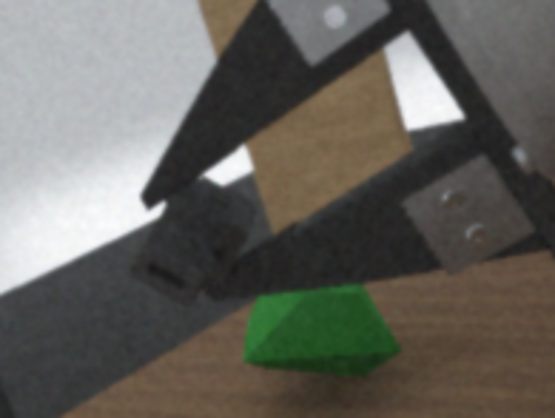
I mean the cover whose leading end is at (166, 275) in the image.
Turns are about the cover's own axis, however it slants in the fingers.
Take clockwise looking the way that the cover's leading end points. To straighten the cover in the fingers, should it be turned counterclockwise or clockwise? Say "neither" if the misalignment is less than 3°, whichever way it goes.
counterclockwise
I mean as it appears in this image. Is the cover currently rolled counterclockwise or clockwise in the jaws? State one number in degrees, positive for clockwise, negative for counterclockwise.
-28
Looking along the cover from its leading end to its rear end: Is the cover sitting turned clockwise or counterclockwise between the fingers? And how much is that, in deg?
28° counterclockwise
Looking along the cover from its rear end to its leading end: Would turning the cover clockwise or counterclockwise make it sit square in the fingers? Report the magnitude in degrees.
28° counterclockwise
